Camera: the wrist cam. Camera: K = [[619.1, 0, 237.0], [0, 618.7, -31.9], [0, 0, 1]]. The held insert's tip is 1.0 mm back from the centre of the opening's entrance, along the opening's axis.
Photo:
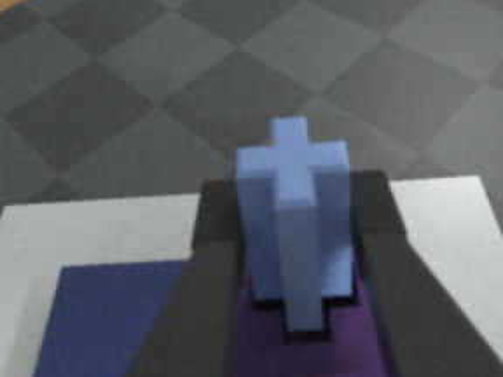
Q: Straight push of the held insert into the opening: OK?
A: Yes. It's lined up and straight, so push it straight in.
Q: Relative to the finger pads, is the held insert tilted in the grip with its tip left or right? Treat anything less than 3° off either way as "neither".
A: neither
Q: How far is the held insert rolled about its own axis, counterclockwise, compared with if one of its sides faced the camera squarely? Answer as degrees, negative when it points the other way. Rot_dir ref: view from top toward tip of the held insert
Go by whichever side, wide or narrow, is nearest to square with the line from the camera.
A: 0.1
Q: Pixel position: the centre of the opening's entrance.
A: (302, 286)
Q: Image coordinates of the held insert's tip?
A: (301, 283)
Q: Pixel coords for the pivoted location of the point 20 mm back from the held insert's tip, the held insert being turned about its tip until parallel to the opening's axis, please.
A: (297, 228)
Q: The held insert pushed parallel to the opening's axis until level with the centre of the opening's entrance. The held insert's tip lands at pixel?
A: (301, 286)
